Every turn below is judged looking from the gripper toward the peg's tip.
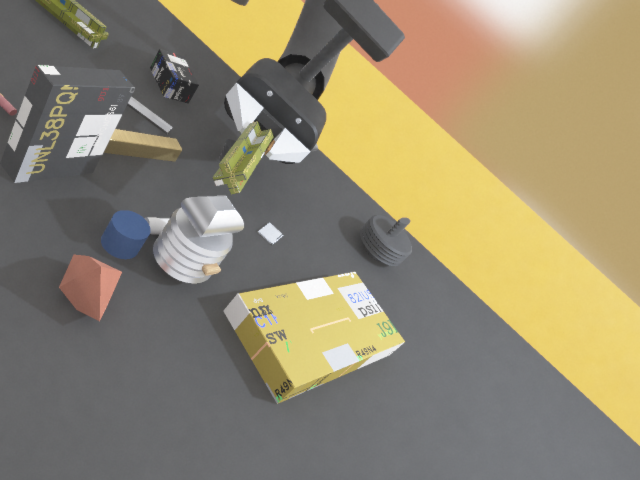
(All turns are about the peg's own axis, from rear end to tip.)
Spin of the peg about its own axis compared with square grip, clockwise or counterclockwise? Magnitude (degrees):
Counterclockwise, 31°
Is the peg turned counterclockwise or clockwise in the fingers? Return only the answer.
Counterclockwise
